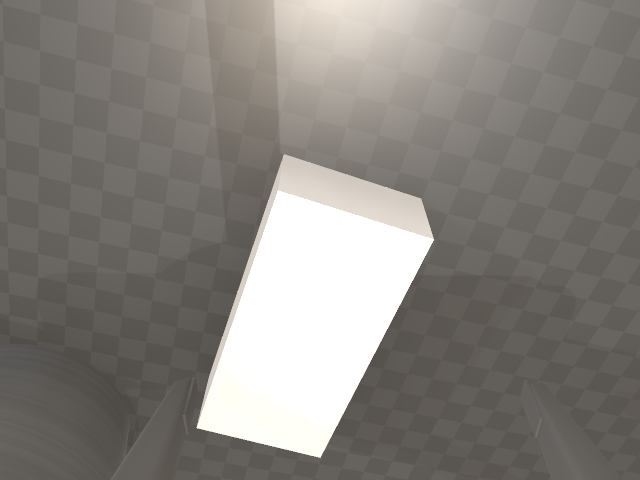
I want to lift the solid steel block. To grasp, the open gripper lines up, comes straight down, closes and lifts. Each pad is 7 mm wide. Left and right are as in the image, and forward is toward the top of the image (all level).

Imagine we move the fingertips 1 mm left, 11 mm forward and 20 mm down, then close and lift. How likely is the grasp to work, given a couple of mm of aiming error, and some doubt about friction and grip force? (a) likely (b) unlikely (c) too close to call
a
